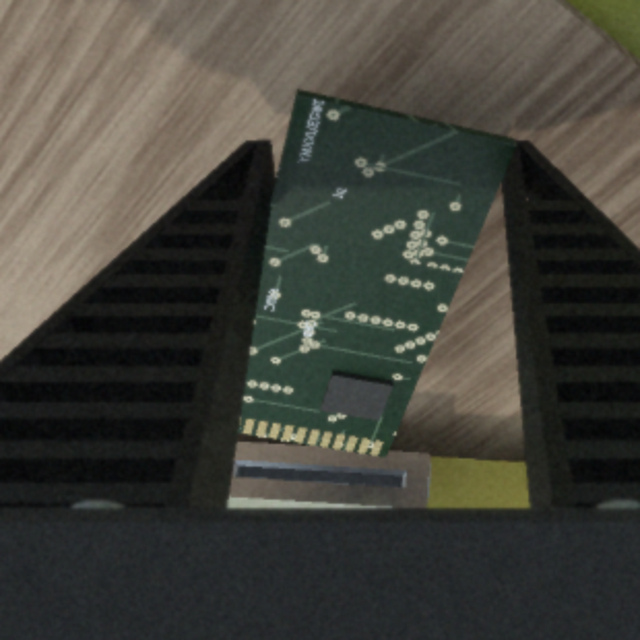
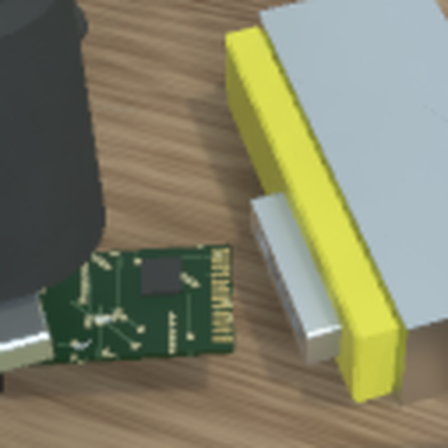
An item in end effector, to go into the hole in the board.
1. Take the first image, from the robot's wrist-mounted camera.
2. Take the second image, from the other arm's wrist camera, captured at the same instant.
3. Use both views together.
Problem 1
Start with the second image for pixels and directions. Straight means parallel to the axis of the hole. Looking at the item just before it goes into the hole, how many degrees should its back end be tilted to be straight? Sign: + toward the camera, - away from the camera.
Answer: +9.9°
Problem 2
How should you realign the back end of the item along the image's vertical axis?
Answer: Tilt it down
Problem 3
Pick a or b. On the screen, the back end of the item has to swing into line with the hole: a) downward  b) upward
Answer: a
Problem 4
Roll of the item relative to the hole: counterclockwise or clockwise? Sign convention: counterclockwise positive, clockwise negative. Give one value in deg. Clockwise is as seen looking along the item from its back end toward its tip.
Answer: 4.2
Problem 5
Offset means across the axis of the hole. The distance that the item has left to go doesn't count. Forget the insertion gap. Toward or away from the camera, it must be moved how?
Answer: Away from the camera
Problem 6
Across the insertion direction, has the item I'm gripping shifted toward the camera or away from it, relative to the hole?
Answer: It has shifted toward the camera.
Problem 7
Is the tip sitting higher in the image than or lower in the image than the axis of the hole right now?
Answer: Lower
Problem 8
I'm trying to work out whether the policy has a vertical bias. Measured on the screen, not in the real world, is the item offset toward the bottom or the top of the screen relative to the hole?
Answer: Bottom
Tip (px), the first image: [302, 440]
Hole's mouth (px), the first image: [318, 473]
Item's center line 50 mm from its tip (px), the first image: [381, 200]
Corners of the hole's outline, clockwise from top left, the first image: [237, 463], [402, 473], [401, 484], [235, 474]
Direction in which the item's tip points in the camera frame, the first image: [-0.27, 0.75, 0.61]
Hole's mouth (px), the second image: [277, 280]
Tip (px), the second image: [232, 297]
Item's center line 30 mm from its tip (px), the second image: [82, 306]
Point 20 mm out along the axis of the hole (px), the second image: [183, 306]
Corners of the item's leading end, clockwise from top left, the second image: [230, 243], [230, 248], [234, 353], [234, 348]
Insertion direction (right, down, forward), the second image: [0.95, -0.23, 0.21]
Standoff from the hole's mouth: 10 mm
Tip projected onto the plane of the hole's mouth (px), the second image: [280, 283]
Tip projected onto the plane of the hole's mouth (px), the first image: [307, 479]
